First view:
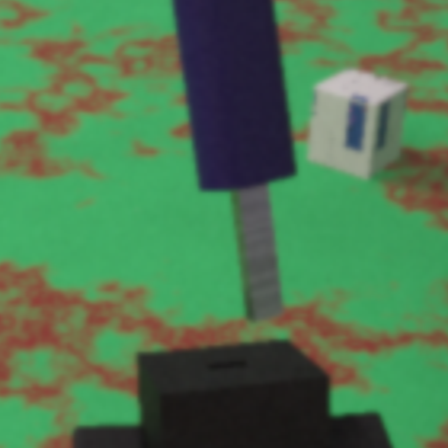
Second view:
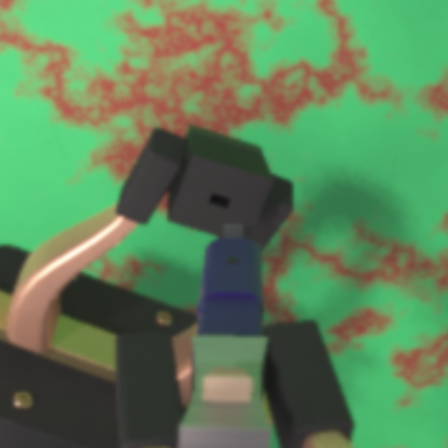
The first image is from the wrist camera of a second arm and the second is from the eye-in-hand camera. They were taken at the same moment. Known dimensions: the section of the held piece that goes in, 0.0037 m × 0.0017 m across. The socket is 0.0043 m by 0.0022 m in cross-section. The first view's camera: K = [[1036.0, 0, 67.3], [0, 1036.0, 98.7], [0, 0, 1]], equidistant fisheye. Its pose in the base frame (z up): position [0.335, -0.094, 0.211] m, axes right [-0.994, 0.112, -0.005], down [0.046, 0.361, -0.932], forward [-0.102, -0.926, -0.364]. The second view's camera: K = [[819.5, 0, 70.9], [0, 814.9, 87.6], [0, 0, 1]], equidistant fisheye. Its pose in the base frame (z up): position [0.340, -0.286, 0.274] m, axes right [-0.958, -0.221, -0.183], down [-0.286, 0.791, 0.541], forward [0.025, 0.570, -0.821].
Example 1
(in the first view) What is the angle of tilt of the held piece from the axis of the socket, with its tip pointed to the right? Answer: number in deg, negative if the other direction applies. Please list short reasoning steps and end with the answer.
Tip at (265, 317)
30 mm back along its center line: (227, 27)
If it were straight, that would be at (253, 25)
The difference has a component of 26.9 px to the left
At about 9.9 px/mm, that's 26.9 / 9.9 = 2.7 mm
Its tail end leans asin(2.7 / 30) = 5° that way, so its tip points to the right
Answer: 5

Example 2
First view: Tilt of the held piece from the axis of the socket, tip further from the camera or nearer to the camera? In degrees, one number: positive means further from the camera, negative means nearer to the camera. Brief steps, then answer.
If it were straight, the held piece would be seen about 76° from end-on
It's seen about 75° from end-on
Its tail end leans 76 - 75 = 1° nearer to the camera, so its tip points further from the camera
Answer: 1

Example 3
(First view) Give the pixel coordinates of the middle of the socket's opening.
(228, 364)

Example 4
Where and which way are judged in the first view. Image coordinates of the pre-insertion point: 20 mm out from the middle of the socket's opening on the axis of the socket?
(222, 177)

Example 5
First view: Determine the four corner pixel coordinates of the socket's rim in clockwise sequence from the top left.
(206, 363), (245, 359), (250, 364), (211, 369)

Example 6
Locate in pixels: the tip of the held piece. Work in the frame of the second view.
(233, 227)

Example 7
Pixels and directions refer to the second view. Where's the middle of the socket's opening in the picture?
(220, 201)

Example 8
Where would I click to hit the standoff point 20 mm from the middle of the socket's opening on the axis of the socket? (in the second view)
(227, 241)

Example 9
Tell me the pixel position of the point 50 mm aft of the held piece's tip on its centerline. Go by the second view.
(229, 354)

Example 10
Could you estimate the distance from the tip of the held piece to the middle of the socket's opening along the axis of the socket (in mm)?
5.5 mm

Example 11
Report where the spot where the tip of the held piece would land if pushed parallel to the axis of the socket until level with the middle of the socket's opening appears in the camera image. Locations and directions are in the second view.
(231, 217)

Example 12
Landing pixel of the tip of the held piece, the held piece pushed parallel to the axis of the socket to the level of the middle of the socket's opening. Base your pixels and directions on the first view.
(266, 367)

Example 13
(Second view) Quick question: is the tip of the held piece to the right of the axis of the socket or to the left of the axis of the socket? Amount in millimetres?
Right, 1.6 mm

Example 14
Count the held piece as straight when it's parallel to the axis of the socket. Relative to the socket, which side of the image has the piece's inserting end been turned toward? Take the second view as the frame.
Right

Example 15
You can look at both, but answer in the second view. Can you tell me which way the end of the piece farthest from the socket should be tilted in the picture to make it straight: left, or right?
Right
